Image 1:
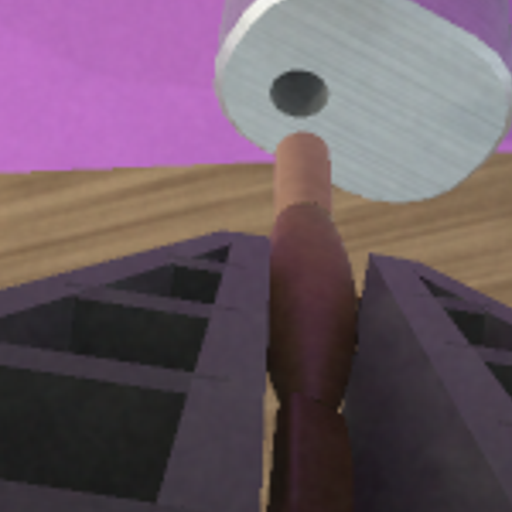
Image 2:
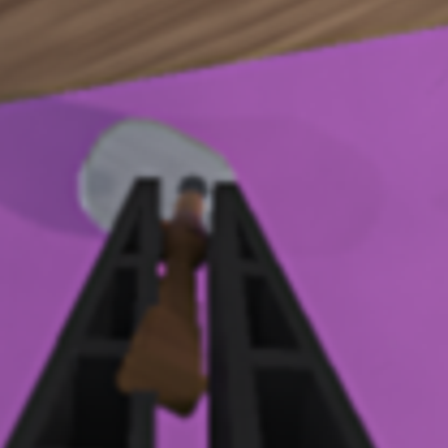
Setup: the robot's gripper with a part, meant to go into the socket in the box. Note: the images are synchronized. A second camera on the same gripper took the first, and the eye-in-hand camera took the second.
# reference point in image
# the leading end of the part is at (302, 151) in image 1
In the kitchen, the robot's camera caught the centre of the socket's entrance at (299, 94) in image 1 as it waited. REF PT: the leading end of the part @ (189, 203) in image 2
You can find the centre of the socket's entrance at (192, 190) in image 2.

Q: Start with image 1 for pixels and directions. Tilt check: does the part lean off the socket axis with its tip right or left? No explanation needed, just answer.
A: left

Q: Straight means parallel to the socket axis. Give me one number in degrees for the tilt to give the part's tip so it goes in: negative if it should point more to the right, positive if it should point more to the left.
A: -3°

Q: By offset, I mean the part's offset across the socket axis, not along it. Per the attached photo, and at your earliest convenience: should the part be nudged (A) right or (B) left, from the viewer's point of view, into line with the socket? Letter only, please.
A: B

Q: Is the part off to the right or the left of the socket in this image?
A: The right

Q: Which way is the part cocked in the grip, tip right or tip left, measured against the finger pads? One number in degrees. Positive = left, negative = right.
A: 4

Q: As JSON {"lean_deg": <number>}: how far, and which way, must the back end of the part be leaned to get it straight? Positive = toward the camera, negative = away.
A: {"lean_deg": -11}
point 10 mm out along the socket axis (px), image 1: (294, 154)
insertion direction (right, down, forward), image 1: [0.05, -0.68, 0.73]
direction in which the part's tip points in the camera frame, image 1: [-0.02, -0.53, 0.85]
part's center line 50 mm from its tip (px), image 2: (176, 289)
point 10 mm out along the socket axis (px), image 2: (193, 192)
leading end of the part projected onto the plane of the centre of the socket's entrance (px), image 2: (189, 200)
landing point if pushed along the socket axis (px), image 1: (307, 79)
